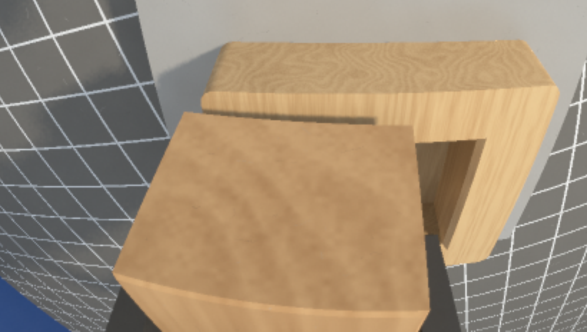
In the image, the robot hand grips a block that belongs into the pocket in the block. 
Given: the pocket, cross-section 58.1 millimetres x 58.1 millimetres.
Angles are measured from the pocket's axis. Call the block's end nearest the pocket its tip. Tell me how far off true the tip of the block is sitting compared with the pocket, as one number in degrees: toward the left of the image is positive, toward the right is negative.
-4°

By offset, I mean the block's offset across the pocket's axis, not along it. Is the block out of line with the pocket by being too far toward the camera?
Yes

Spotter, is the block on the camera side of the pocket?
Yes

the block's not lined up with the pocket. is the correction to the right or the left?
to the right

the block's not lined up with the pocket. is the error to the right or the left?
to the left

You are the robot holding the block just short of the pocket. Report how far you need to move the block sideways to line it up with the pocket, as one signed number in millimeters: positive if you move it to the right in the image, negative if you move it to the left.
+22 mm

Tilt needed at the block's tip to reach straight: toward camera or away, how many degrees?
Away, 2°
